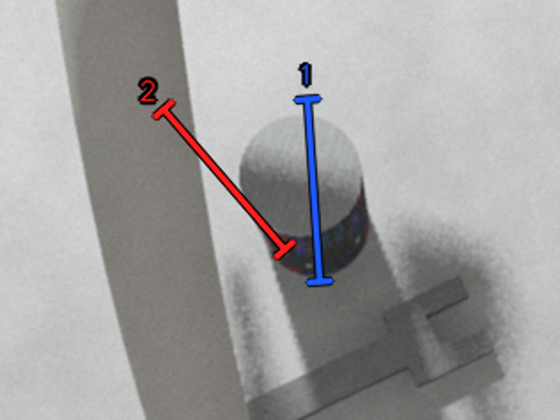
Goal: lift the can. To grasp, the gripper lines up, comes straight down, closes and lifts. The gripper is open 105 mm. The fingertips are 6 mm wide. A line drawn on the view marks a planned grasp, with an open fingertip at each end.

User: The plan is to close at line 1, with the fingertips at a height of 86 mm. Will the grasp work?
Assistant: Yes.
